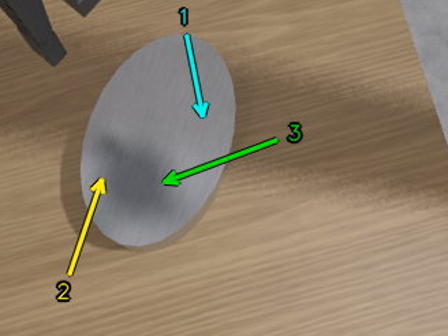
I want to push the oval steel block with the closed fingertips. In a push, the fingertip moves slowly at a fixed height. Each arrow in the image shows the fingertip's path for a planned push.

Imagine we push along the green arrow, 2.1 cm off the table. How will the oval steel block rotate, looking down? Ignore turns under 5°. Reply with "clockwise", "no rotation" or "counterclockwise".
clockwise
